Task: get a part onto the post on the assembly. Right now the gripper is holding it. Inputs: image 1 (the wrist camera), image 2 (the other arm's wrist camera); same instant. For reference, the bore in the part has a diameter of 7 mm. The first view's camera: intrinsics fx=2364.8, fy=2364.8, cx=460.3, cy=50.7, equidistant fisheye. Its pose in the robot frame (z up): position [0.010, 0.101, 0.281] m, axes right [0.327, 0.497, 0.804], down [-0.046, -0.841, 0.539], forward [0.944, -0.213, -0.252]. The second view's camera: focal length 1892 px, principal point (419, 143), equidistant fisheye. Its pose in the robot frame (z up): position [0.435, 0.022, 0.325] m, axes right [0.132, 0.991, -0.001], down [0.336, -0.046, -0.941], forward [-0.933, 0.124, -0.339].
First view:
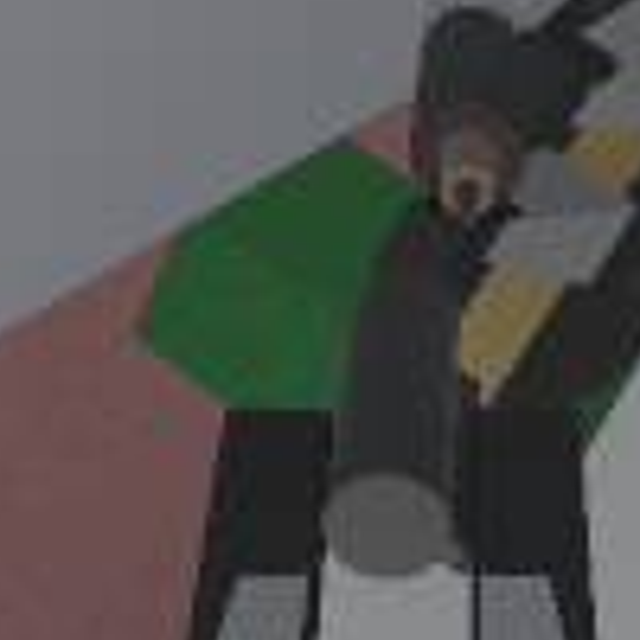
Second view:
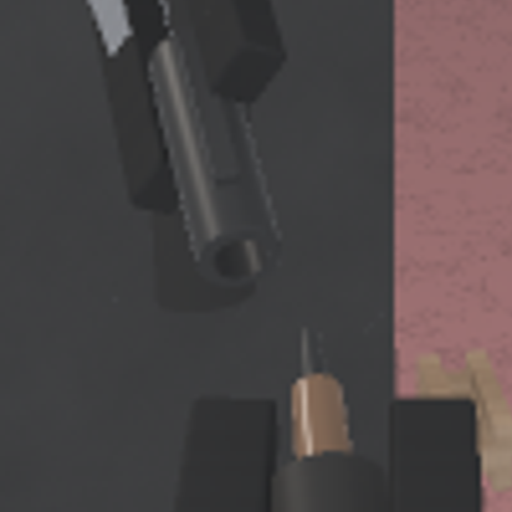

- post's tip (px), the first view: (466, 218)
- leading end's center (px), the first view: (404, 315)
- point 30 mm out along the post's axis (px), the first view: (463, 320)
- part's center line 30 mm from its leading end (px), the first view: (390, 486)
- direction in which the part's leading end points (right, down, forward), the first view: [0.02, -0.39, 0.92]
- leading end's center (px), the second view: (240, 259)
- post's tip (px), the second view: (309, 332)
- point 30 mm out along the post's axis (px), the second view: (290, 160)
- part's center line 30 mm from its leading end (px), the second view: (196, 93)
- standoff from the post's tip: 15.3 mm
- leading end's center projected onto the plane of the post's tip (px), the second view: (247, 350)
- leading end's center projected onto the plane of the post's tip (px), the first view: (409, 264)

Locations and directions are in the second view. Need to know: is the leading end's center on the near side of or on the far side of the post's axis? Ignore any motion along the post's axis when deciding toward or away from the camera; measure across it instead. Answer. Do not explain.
far side

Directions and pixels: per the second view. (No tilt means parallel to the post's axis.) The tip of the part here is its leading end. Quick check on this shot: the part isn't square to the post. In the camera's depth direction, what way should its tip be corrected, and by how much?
Toward the camera, 5°

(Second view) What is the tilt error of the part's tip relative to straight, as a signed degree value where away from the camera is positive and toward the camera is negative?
+5°

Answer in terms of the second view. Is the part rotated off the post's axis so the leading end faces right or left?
right

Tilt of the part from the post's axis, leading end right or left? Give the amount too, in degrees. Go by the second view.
right, 8 degrees
